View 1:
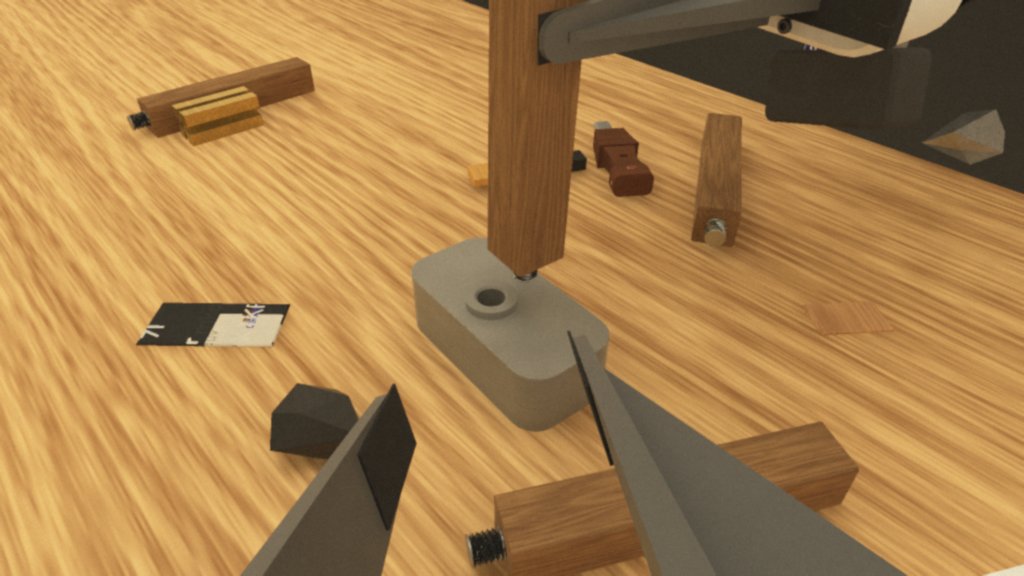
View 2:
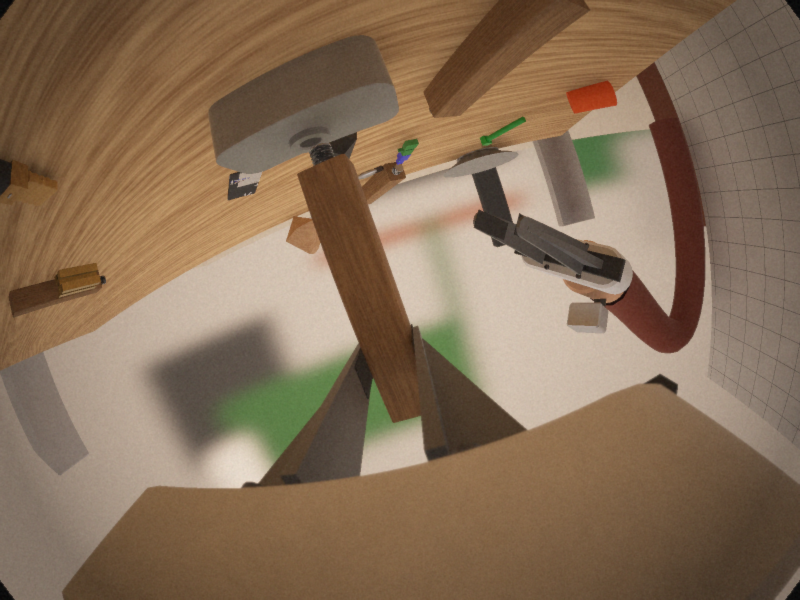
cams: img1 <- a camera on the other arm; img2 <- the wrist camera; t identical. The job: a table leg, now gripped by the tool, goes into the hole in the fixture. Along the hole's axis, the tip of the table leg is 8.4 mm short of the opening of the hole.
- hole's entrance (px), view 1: [491, 295]
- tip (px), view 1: [524, 274]
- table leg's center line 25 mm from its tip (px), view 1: [527, 218]
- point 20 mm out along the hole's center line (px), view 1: [490, 252]
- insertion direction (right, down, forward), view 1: [0.00, 0.78, 0.63]
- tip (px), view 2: [319, 148]
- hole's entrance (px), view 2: [311, 143]
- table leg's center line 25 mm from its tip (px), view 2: [337, 201]
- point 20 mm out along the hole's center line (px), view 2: [322, 181]
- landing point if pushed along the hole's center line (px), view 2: [314, 131]
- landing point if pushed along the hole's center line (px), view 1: [523, 292]
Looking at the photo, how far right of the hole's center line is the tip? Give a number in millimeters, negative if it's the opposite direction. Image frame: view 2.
3.0
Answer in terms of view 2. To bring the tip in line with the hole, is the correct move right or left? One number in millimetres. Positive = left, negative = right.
3.0
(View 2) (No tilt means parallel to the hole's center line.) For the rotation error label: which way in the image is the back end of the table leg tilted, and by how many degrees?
Right, 2°
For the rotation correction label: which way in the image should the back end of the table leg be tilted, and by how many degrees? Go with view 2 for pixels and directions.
Left, 2°
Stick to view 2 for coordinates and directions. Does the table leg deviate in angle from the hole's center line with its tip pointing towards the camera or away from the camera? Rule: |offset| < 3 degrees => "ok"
ok
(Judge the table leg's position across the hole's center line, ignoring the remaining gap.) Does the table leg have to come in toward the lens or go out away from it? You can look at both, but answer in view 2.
out
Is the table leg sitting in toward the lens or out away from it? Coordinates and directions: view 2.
in
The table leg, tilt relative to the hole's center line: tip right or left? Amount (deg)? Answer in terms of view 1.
1 degree left
